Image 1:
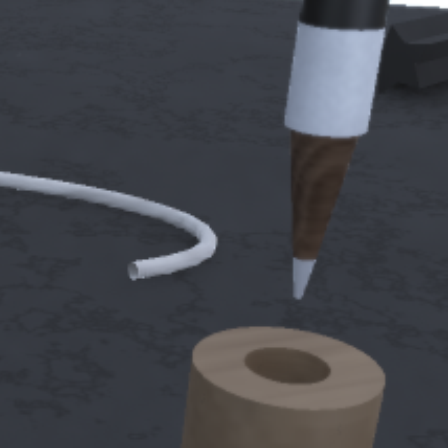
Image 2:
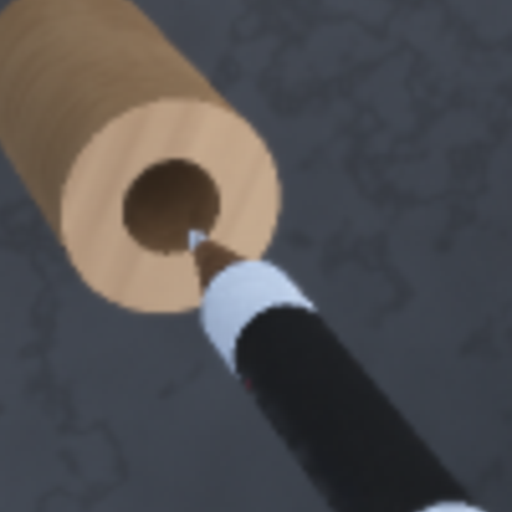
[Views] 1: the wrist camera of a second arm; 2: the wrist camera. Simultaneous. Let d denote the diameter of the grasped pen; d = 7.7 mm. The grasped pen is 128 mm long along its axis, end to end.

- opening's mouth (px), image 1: (287, 365)
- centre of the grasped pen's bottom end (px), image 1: (297, 297)
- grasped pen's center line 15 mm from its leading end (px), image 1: (320, 153)
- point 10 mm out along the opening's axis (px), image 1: (301, 276)
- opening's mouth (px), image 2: (171, 207)
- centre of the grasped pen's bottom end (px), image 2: (193, 235)
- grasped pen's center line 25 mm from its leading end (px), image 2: (274, 341)
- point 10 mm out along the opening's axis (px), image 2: (199, 244)
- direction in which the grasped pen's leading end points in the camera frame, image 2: [-0.31, -0.23, 0.92]
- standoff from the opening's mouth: 7.7 mm
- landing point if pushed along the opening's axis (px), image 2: (171, 207)
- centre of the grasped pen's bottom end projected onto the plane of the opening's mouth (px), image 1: (287, 365)
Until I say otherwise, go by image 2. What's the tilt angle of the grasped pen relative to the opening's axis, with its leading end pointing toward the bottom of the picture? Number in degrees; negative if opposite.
0.0
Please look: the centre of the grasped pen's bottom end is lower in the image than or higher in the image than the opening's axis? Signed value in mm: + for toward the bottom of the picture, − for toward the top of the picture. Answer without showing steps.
0.0
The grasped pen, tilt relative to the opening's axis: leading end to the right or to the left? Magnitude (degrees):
0.0 degrees
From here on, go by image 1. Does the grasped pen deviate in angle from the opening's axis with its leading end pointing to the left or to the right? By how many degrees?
0.0 degrees
